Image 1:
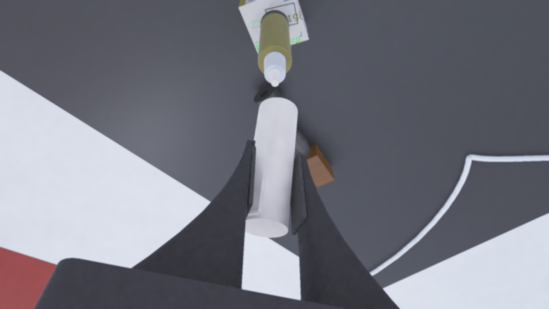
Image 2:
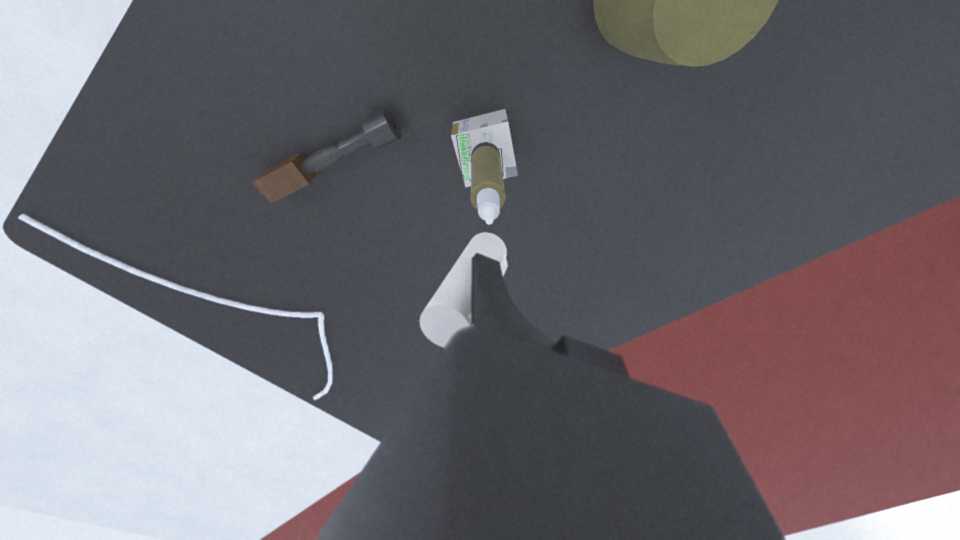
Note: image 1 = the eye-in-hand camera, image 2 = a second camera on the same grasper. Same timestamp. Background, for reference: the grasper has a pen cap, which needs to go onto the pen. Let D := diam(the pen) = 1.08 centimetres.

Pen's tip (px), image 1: [275, 83]
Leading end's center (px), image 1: [278, 110]
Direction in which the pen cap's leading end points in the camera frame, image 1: [0.10, -0.82, 0.56]
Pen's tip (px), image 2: [489, 221]
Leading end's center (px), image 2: [487, 250]
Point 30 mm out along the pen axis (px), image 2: [491, 262]
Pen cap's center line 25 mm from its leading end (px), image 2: [469, 282]
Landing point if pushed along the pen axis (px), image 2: [486, 223]
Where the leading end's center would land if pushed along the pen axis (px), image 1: [277, 85]

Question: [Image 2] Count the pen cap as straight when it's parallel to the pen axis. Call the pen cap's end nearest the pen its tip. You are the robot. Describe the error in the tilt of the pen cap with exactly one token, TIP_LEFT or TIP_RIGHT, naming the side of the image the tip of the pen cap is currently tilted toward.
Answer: TIP_RIGHT

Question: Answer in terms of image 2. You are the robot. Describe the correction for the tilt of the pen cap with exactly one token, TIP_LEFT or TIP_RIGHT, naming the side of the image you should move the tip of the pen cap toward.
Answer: TIP_LEFT

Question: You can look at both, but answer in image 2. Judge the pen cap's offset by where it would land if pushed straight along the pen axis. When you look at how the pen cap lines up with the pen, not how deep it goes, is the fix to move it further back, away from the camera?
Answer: No

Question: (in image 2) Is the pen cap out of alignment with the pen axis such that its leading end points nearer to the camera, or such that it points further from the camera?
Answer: Further

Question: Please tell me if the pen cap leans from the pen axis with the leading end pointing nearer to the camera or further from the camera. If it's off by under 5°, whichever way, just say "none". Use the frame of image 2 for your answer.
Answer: Further

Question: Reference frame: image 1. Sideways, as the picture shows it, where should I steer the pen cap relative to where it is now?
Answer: Further left

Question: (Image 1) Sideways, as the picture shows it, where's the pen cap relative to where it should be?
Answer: Too far right
